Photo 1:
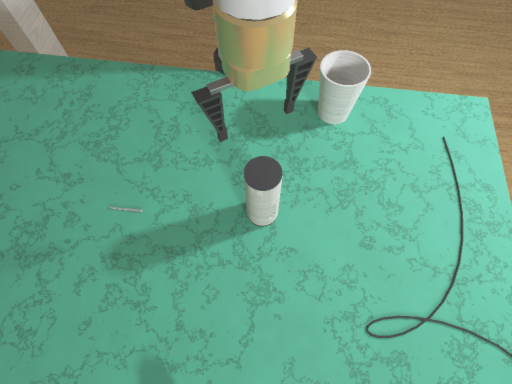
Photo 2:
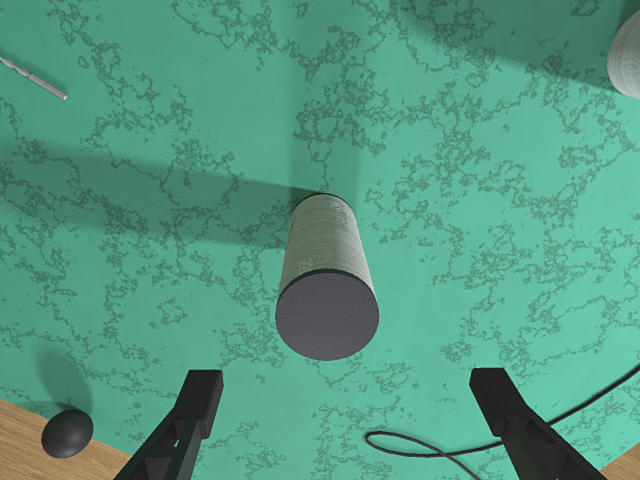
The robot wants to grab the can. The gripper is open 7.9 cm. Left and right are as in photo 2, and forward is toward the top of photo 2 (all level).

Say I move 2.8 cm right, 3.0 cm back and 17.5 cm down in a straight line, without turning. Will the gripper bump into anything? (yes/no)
yes
